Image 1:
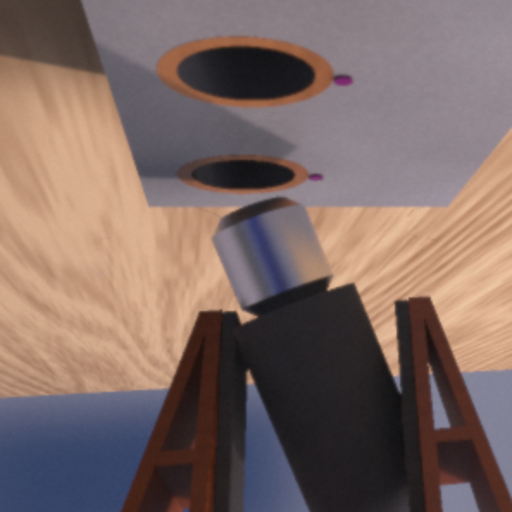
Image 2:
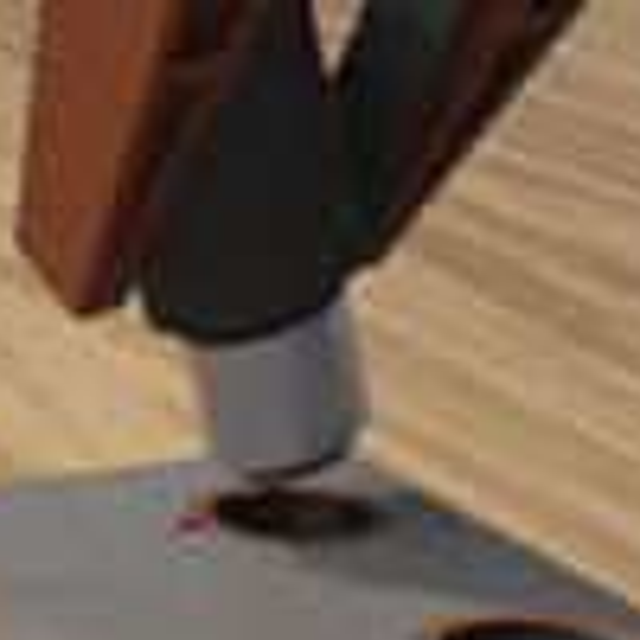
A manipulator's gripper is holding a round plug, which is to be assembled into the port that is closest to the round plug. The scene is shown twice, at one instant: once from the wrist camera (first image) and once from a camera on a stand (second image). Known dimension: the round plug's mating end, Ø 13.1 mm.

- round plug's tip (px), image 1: (253, 209)
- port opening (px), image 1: (244, 175)
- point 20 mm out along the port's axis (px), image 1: (252, 320)
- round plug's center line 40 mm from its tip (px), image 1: (367, 480)
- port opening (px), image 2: (292, 514)
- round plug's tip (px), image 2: (296, 456)
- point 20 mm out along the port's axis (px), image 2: (320, 254)
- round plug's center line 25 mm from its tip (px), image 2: (220, 142)
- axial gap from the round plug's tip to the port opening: 5.0 mm
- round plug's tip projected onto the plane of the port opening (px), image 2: (289, 519)
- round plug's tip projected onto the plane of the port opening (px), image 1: (250, 173)

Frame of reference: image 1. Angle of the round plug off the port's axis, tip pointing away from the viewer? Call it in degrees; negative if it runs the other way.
-6

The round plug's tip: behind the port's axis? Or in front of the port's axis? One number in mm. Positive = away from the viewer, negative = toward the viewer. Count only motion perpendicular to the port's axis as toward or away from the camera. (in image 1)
-1.0

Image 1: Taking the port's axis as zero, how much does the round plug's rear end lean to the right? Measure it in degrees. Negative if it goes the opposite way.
+19

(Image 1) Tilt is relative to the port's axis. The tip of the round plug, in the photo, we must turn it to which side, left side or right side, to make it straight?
right

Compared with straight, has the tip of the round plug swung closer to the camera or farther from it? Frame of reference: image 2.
farther
